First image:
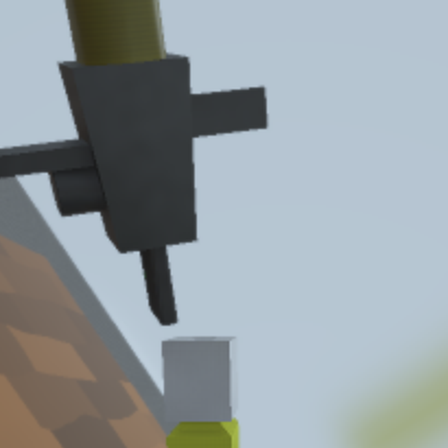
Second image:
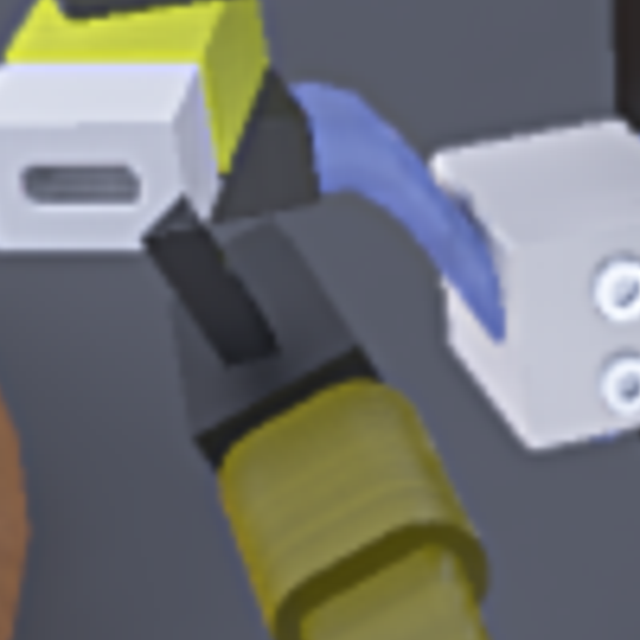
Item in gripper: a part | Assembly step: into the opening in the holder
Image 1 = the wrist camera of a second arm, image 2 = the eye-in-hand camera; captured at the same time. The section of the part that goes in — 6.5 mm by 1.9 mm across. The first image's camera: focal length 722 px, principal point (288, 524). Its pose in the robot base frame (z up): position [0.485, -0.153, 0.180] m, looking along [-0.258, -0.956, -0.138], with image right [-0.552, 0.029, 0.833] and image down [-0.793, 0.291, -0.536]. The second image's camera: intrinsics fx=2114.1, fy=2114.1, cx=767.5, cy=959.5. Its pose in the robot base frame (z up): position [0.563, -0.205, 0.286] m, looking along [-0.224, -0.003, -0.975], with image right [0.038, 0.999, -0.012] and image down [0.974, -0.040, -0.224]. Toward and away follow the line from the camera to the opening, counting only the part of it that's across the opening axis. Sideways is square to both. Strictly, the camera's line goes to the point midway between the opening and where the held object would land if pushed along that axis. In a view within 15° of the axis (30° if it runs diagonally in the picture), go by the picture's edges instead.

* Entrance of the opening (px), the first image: (201, 338)
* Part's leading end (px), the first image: (163, 315)
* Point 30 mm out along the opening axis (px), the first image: (192, 63)
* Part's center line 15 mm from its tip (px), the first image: (138, 167)
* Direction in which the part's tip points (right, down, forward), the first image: [0.06, 0.80, 0.60]
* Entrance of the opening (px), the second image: (82, 187)
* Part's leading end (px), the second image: (234, 253)
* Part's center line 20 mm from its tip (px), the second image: (306, 423)
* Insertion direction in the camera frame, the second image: [-0.03, -0.69, 0.73]
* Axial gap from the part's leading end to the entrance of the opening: 2.9 mm
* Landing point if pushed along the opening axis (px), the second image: (241, 233)
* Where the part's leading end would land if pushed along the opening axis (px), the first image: (165, 342)

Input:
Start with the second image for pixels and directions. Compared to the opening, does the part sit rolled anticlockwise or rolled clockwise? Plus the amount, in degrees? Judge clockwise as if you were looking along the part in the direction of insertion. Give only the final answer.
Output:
21° anticlockwise

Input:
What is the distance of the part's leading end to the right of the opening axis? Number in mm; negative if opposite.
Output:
+9.5

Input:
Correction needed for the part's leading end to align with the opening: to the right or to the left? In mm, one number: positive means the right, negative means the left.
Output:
-9.5

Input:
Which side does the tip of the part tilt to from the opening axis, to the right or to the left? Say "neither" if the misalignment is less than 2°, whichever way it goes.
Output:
Left

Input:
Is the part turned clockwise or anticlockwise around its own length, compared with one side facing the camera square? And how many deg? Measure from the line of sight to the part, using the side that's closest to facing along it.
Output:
9° anticlockwise
